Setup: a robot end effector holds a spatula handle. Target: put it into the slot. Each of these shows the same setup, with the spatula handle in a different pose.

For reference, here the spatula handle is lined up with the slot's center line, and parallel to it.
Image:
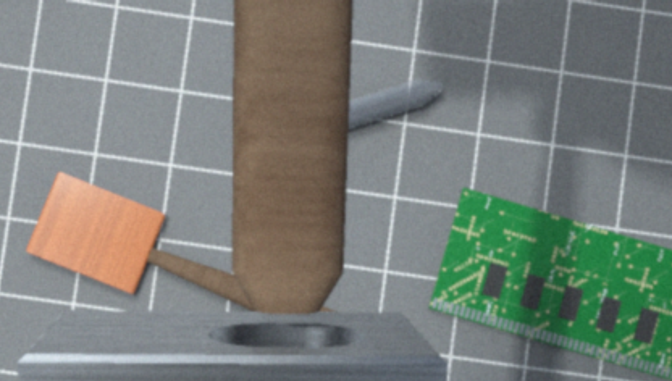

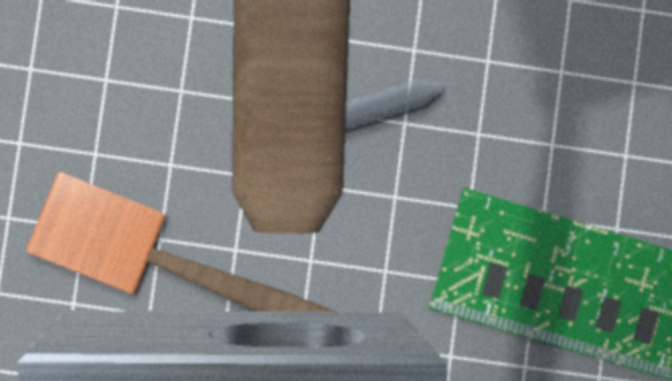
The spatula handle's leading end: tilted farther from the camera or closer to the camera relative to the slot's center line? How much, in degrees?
0°
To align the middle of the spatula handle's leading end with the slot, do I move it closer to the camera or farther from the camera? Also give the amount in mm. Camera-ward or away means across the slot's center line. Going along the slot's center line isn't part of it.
2.1 mm closer
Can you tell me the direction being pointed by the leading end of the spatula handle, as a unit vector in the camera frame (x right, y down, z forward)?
[-0.01, 0.97, 0.26]
